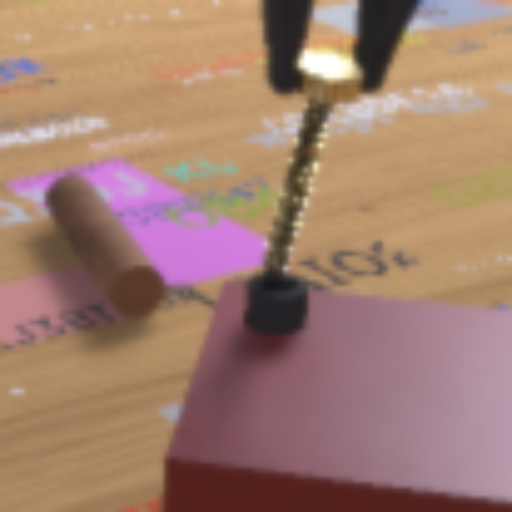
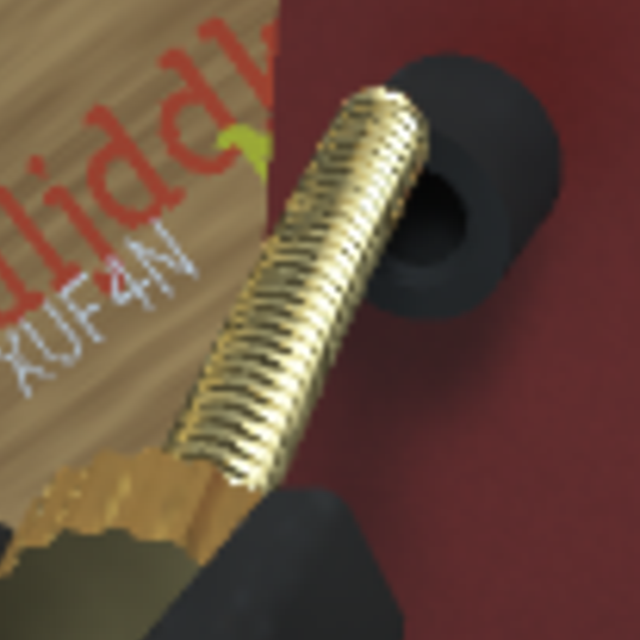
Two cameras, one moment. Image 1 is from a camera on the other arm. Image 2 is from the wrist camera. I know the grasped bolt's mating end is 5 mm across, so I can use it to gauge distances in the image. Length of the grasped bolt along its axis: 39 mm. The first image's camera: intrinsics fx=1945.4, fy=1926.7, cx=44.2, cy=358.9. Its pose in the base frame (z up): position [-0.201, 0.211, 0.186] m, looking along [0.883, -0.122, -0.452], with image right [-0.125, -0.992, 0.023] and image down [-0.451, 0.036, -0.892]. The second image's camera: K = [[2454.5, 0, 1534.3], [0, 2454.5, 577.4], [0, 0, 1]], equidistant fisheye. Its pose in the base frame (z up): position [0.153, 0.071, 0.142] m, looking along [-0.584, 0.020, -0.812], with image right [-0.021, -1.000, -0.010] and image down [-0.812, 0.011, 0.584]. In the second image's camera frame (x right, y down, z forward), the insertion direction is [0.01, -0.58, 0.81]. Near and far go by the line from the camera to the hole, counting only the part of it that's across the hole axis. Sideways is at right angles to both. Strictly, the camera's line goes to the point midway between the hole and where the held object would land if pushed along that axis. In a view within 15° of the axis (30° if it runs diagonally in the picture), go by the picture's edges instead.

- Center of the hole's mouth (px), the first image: (278, 284)
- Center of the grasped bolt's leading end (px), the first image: (273, 269)
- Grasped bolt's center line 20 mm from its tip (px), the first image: (301, 168)
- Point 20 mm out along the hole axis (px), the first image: (287, 179)
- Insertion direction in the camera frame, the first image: [-0.02, 0.89, 0.45]
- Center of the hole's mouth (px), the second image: (407, 222)
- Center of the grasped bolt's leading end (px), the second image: (382, 132)
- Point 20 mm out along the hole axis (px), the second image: (232, 446)
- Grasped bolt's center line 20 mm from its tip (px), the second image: (270, 361)
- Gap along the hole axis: 0.5 mm
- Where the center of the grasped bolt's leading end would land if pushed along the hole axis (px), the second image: (386, 127)
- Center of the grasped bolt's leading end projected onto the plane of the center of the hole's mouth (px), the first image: (272, 272)

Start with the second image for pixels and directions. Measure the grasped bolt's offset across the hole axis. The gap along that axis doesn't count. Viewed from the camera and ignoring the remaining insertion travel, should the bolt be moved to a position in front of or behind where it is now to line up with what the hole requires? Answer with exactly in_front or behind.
behind

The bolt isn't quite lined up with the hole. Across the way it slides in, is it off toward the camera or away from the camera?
toward

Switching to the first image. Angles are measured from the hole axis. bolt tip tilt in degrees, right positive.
-10
